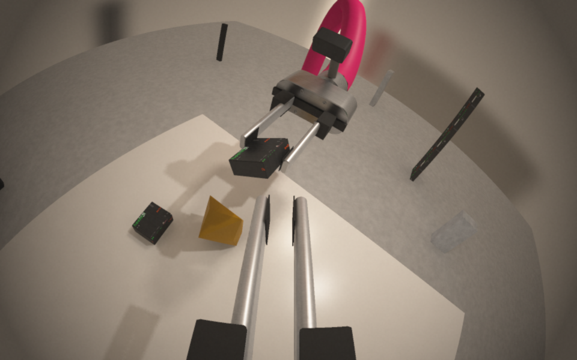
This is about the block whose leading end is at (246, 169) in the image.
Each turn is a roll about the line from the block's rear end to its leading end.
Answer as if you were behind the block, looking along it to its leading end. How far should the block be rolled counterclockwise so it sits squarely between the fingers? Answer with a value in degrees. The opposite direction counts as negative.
31
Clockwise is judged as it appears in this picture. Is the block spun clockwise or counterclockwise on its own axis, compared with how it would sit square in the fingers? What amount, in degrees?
31° counterclockwise
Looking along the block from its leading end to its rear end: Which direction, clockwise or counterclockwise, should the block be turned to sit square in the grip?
Clockwise
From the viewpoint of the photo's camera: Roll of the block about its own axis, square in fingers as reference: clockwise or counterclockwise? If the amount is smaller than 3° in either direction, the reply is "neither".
Counterclockwise
